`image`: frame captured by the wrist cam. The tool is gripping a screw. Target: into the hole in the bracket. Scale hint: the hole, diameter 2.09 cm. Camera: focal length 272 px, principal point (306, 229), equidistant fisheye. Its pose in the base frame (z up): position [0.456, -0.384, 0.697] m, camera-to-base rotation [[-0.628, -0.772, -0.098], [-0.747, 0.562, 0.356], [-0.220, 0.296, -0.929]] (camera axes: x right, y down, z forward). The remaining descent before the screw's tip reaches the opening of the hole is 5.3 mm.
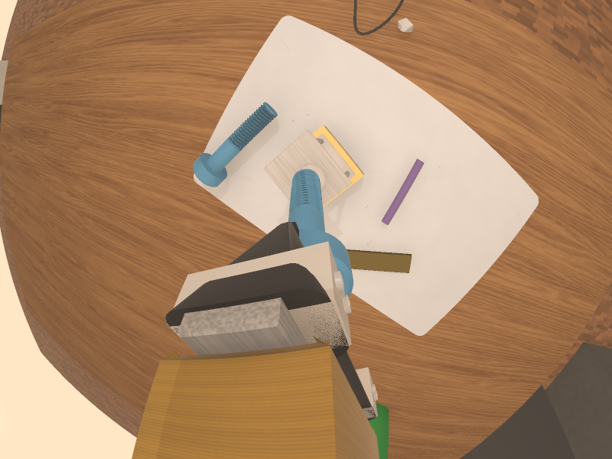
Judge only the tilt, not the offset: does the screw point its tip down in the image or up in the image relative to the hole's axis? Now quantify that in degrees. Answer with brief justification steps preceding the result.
Tip at (306, 181)
50 mm back along its center line: (306, 218)
If it were straight, that would be at (285, 193)
The difference has a component of 26.2 px down in the image
At about 1.8 px/mm, that's 26.2 / 1.8 = 14.6 mm
Its back end leans asin(14.6 / 50) = 17° that way, so its tip points up in the image
=> 17° up
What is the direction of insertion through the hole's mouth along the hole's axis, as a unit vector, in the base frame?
[0.00, 0.00, -1.00]
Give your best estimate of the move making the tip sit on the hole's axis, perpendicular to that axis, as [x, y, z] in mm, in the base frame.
[-0.9, -1.7, 0.0]
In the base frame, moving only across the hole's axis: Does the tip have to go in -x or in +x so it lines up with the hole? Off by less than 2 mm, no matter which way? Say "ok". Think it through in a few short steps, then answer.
Move right ≈ 1.8 mm, along [-0.64, -0.77, 0.00]
Move down in the image ≈ -0.4 mm, along [-0.77, 0.64, 0.00]
x: 1.8 × -0.64 + -0.4 × -0.77 = -0.8 mm
=> ok
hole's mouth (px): (310, 179)
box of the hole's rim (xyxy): [296, 165, 324, 193]
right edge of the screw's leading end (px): (318, 180)
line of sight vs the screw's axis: 24°
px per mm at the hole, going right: 1.4
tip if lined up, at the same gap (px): (308, 180)
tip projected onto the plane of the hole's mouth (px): (307, 180)
